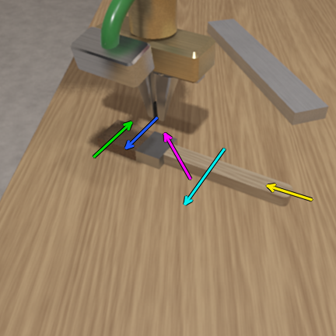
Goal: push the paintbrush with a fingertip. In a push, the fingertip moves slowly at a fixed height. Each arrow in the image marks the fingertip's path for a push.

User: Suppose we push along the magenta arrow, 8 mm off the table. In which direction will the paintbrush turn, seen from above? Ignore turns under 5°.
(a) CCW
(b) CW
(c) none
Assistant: c

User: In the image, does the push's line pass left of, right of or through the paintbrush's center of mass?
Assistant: Through it

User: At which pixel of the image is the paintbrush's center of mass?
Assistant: (178, 157)

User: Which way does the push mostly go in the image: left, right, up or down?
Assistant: up
